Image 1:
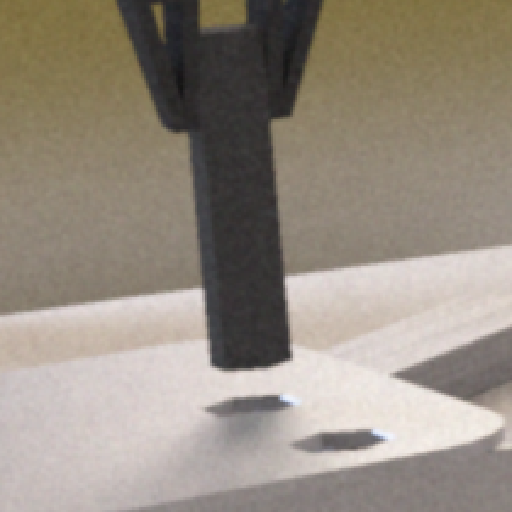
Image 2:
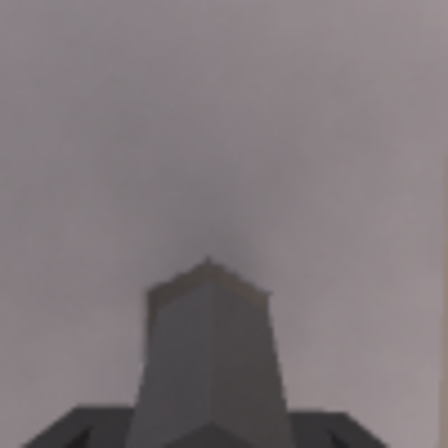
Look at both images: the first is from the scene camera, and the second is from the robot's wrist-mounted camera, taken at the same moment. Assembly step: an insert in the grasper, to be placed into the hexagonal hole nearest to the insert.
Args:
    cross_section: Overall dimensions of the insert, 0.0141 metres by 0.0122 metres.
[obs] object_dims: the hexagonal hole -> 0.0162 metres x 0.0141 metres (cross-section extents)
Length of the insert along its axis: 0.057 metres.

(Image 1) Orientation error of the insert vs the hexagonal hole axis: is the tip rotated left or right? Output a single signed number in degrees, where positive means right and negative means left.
+0.1
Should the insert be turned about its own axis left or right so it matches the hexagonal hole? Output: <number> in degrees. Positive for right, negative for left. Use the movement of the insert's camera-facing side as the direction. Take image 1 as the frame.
0.0
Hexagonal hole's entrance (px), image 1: (251, 405)
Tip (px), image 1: (251, 363)
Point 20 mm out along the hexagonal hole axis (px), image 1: (240, 288)
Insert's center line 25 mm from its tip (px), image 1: (237, 216)
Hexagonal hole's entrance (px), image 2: (206, 329)
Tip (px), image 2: (212, 342)
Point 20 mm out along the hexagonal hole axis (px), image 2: (205, 370)
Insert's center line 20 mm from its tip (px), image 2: (212, 387)
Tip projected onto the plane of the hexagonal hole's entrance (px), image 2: (213, 328)
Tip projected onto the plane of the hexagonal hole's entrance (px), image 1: (255, 404)
